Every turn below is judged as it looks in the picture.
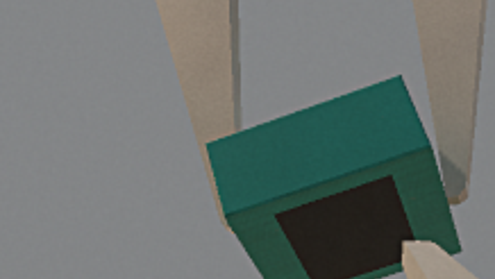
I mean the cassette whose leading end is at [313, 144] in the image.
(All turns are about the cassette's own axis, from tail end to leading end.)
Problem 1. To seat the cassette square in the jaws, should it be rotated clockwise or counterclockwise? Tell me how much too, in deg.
12° clockwise

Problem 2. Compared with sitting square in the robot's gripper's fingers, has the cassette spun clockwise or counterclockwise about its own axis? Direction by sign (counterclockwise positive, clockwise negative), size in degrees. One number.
12
